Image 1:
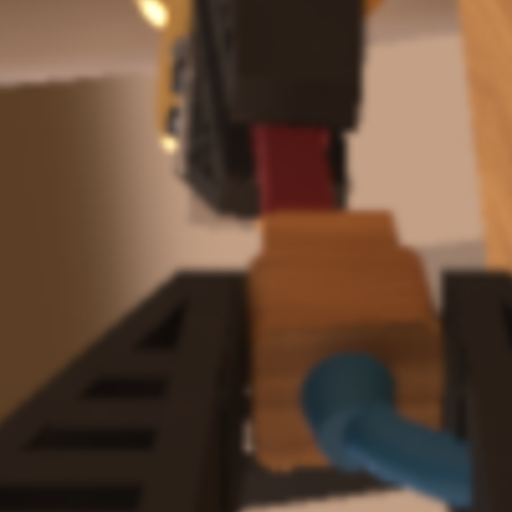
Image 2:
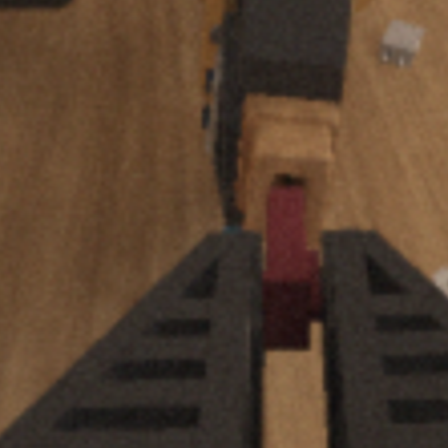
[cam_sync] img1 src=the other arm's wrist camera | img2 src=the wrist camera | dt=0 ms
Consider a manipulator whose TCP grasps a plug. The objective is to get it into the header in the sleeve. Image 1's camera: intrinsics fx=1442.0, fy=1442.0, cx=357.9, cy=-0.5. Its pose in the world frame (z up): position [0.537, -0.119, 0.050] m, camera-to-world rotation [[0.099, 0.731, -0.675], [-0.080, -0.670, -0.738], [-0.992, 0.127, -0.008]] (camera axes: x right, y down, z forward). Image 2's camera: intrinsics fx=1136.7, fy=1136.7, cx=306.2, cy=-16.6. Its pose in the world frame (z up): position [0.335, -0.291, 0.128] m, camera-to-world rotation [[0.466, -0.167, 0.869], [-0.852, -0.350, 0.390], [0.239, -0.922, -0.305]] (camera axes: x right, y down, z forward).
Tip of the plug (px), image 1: (299, 218)
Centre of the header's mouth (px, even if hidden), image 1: (326, 258)
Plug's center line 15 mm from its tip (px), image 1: (291, 159)
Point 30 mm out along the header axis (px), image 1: (307, 138)
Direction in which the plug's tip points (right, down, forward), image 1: [0.10, 0.30, -0.95]
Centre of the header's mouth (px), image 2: (288, 200)
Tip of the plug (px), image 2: (286, 212)
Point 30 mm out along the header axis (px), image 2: (290, 328)
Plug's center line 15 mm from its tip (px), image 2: (286, 274)
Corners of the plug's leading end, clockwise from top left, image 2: (267, 186), (303, 186), (304, 236), (268, 237)
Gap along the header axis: 7.8 mm
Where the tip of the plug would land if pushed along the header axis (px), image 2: (285, 184)
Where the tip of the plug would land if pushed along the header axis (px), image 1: (303, 254)

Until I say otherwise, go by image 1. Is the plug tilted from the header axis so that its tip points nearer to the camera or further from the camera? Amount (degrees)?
0°

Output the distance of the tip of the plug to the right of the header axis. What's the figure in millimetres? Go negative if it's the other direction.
-2.2
